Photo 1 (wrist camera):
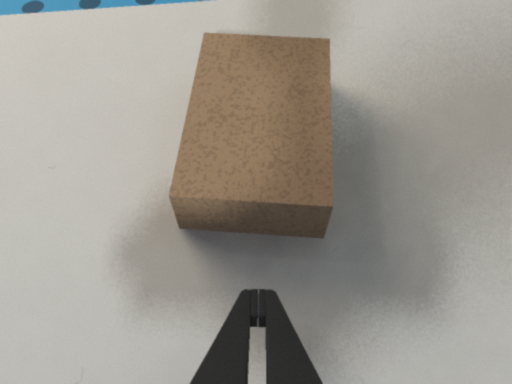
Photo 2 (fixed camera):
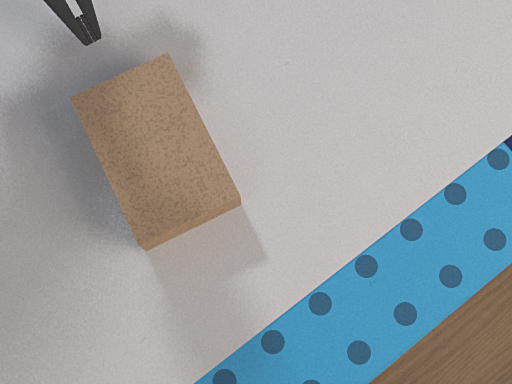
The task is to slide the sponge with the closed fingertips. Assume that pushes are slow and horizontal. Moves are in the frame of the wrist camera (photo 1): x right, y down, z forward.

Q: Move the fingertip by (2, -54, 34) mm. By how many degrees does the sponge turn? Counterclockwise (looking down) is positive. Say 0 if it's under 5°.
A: 0

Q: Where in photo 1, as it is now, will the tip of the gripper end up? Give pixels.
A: (262, 147)

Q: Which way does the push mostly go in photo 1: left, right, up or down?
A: up

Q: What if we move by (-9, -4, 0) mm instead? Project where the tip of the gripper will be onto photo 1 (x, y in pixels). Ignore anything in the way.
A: (233, 282)
